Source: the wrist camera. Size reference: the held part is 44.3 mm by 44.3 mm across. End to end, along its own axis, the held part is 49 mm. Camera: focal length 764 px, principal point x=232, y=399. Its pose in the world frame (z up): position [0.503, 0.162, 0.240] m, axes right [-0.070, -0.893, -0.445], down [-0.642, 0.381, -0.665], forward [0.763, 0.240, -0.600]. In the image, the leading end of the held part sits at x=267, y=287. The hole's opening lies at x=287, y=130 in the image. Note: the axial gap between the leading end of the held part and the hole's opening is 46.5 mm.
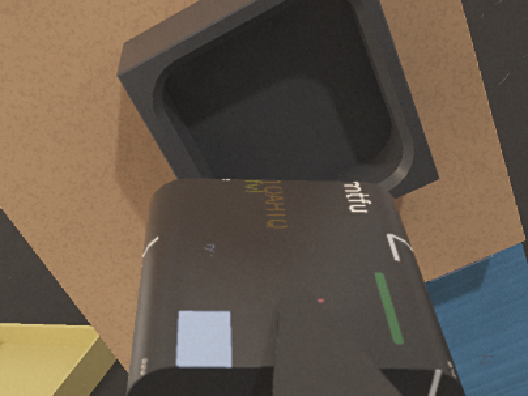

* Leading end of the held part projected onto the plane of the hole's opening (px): x=252, y=180
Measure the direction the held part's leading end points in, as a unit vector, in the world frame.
[1.00, -0.06, 0.02]
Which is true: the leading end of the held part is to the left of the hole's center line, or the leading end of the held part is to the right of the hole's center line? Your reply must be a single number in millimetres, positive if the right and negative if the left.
-9.8
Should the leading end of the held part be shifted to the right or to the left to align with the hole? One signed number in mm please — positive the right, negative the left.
9.8
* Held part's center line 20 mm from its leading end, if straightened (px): x=276, y=351
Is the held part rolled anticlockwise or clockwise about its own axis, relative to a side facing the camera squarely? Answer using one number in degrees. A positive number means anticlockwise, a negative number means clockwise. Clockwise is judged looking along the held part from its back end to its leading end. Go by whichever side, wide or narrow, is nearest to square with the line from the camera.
-8
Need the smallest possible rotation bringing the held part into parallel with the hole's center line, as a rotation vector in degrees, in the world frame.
[0, 1, 2]
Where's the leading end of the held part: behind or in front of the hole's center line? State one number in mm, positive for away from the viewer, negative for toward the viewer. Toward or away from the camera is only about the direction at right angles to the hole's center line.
10.0
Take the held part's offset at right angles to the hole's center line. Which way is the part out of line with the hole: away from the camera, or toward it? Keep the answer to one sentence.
It is out of line away from the camera.
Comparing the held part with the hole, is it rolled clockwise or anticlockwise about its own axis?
Clockwise
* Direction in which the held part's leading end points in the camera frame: [-0.02, -0.68, 0.73]
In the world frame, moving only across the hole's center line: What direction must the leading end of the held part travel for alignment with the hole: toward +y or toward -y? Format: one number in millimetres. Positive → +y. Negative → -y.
-12.0
